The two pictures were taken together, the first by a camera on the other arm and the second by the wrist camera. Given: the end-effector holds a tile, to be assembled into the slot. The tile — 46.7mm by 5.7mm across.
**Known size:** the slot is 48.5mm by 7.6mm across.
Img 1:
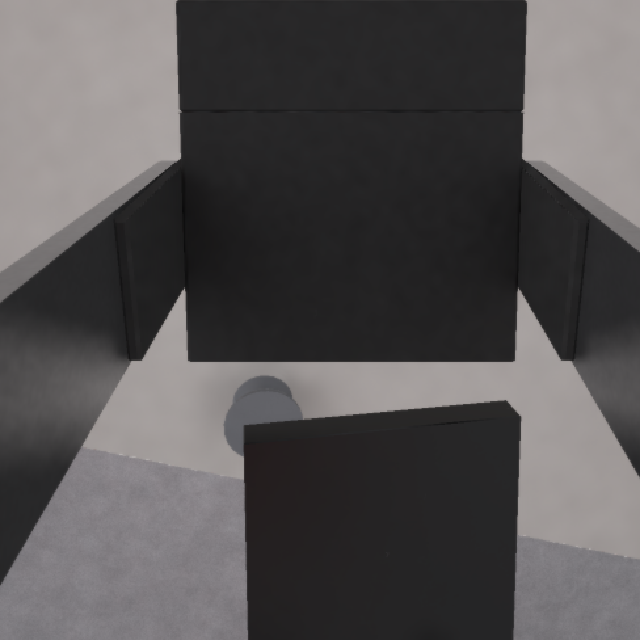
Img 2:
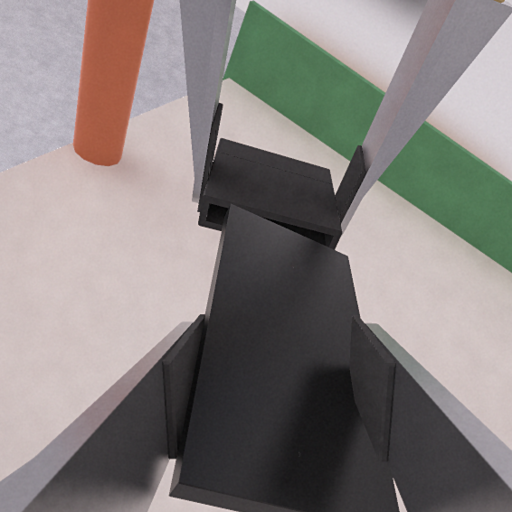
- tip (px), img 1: (383, 420)
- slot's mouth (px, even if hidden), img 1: (351, 345)
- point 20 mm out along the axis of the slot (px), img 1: (351, 453)
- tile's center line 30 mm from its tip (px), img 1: (382, 582)
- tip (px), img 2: (288, 236)
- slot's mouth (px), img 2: (270, 228)
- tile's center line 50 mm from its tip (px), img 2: (290, 334)
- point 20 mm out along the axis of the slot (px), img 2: (269, 258)
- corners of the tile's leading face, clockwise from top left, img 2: (230, 203), (348, 255), (339, 267), (224, 216)
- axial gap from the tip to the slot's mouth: 11 mm
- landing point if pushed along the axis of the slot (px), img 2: (287, 221)
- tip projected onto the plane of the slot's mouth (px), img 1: (384, 357)
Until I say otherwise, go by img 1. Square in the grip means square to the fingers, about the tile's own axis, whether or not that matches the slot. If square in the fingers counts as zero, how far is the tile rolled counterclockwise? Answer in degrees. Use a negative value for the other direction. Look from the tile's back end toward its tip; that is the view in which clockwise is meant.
-26
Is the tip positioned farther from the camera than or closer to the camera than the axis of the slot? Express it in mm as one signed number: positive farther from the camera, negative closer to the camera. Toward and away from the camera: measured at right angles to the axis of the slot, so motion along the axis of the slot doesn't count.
-5
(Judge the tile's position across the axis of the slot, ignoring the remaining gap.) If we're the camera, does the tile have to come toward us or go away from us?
away from us
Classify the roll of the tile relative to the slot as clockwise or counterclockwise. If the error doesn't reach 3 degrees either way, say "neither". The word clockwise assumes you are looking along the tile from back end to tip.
clockwise
